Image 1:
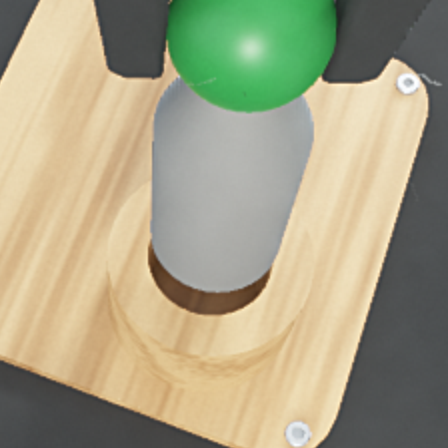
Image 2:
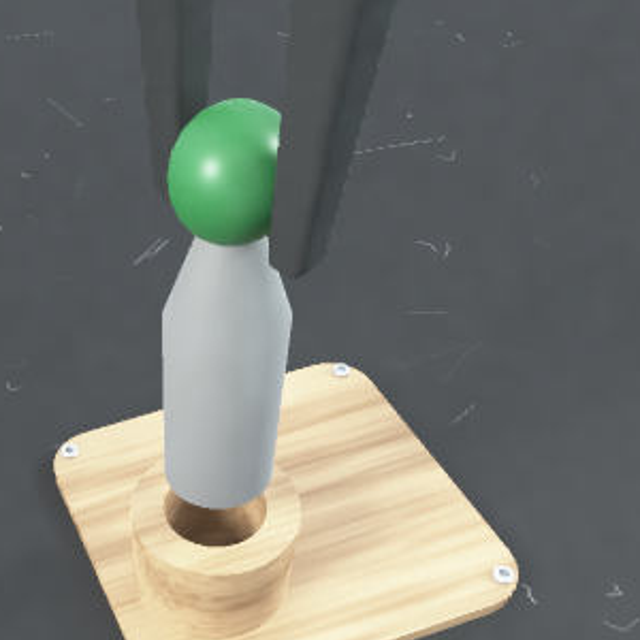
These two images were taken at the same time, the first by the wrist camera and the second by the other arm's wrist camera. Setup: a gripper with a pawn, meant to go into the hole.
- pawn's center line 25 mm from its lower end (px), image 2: (223, 367)

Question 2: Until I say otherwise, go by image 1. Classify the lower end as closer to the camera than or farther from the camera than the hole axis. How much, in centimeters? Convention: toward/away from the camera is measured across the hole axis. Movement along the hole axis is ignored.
0.01 cm farther

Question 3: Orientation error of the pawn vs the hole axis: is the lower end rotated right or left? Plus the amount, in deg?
1.1 deg right
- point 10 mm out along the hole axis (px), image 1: (215, 233)
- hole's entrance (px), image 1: (210, 256)
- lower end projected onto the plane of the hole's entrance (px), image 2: (215, 506)
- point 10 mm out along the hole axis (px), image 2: (217, 473)
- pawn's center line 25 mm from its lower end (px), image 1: (227, 162)
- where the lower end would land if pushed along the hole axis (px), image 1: (210, 256)
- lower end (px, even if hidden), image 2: (218, 470)
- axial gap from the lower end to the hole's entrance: 1.06 cm
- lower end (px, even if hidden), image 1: (215, 231)
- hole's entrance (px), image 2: (215, 506)
